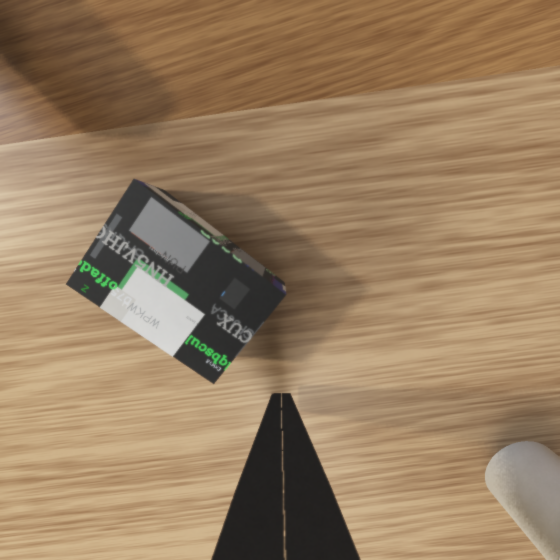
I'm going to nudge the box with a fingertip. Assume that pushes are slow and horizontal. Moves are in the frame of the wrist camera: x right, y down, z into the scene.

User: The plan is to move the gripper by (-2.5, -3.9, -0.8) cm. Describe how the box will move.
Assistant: It slides along with almost no turn.

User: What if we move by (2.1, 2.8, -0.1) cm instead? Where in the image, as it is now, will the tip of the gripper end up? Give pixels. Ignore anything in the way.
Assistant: (325, 465)
